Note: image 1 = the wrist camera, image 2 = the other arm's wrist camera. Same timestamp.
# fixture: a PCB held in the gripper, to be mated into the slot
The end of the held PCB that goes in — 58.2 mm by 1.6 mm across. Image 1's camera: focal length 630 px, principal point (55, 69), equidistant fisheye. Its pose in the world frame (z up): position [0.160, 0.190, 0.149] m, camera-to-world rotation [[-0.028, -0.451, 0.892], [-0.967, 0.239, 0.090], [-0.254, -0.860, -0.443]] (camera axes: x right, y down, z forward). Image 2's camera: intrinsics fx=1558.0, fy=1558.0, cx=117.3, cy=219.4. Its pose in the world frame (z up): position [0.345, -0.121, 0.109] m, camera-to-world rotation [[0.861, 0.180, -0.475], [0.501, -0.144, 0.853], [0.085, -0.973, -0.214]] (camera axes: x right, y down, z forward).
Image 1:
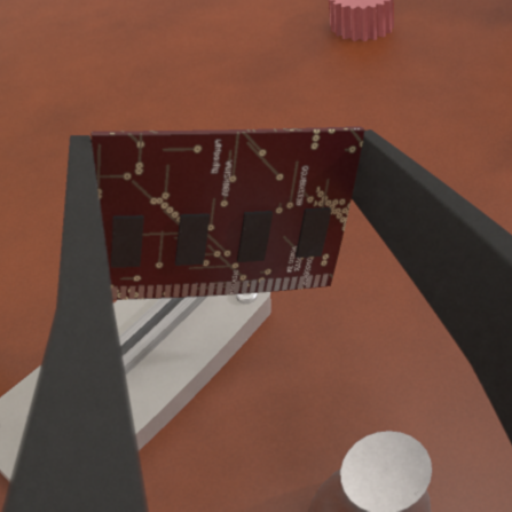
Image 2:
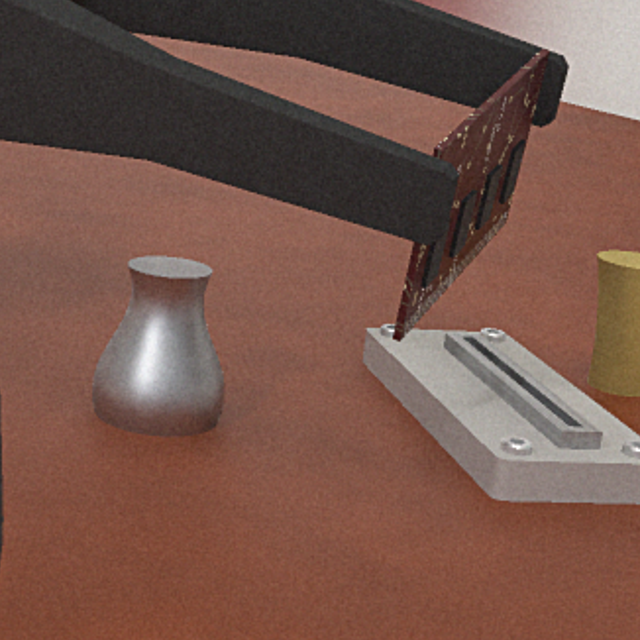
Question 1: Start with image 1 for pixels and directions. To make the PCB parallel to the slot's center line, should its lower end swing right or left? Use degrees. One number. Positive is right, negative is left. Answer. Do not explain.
15
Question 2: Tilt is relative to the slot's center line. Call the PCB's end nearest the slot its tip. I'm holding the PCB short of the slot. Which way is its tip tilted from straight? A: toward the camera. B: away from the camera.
A
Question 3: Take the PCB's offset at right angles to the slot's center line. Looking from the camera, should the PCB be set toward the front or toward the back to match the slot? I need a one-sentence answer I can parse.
It should be set toward the back.
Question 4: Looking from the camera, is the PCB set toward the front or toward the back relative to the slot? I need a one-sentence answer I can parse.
It is set toward the front.
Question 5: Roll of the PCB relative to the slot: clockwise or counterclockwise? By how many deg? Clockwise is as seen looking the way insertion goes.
clockwise, 39 deg
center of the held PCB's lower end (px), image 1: (213, 294)
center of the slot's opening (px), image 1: (127, 346)
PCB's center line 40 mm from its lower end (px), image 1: (235, 134)
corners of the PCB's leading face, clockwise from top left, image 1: (90, 296), (324, 283), (327, 287), (91, 301)
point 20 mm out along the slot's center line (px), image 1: (112, 299)
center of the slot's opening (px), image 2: (516, 377)
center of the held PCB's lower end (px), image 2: (452, 277)
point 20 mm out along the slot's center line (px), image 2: (530, 288)
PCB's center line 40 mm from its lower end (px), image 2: (495, 99)
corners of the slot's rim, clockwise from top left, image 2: (460, 336), (472, 336), (583, 426), (569, 426)
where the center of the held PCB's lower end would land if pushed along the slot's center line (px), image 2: (437, 393)
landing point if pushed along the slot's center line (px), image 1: (222, 354)
